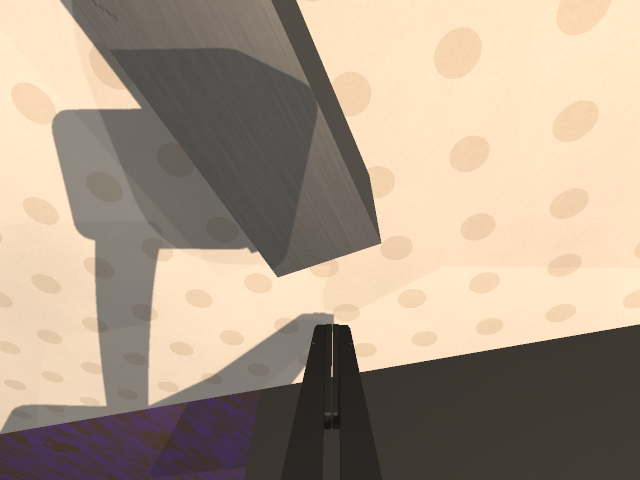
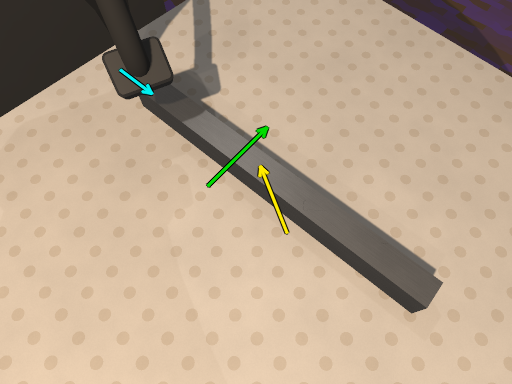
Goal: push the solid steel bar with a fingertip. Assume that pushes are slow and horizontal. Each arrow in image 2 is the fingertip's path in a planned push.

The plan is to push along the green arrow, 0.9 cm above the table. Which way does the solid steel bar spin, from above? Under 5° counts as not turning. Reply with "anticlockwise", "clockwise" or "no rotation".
clockwise
